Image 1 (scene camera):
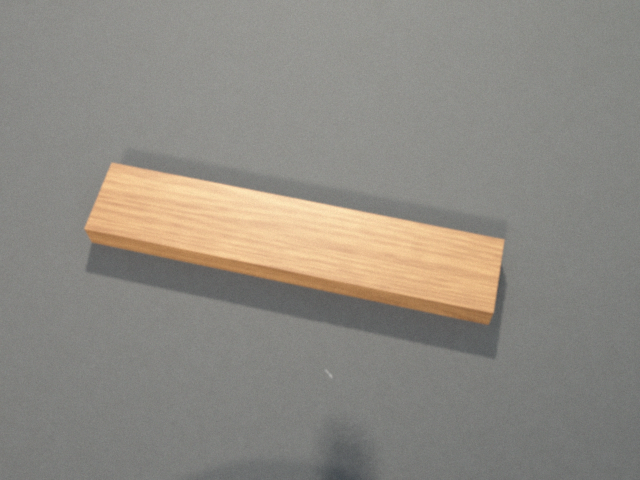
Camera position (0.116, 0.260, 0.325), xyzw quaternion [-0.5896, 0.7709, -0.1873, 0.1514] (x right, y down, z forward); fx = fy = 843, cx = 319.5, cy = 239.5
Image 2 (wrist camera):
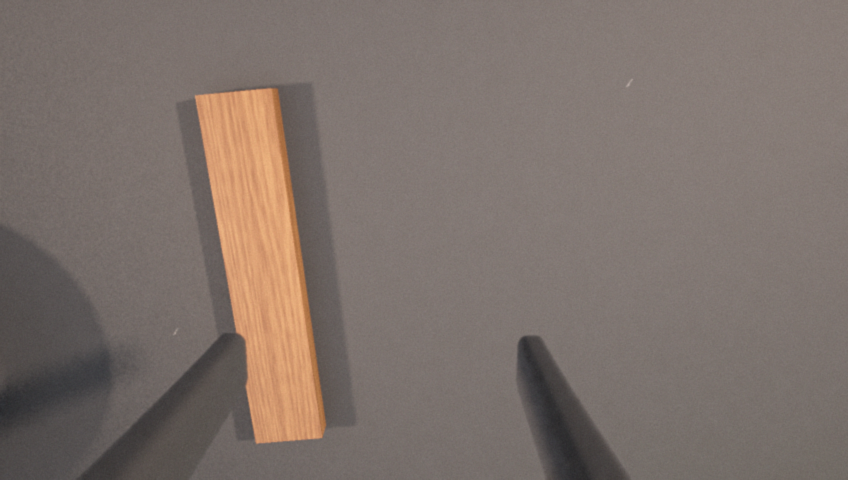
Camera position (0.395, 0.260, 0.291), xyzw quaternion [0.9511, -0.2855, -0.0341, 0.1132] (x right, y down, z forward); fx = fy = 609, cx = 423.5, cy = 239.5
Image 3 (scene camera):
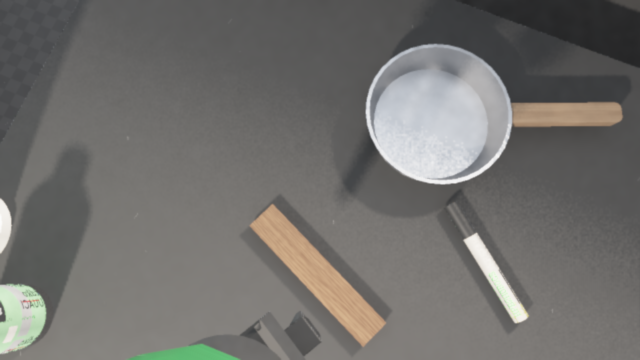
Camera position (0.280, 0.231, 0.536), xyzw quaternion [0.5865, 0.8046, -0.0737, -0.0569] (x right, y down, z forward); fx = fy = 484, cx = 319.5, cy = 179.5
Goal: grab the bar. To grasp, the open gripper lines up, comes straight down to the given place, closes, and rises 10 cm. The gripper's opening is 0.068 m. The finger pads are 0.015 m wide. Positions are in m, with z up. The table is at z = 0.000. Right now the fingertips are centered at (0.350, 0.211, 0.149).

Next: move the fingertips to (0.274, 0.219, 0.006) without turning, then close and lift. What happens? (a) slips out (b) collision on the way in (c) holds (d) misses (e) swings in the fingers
c

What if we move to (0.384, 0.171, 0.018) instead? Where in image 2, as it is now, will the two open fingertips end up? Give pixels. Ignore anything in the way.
(437, 270) and (582, 271)

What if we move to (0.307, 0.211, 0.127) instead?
(152, 401) and (381, 403)

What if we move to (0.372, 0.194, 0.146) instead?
(359, 362) and (622, 365)

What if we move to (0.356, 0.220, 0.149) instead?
(247, 321) and (521, 324)
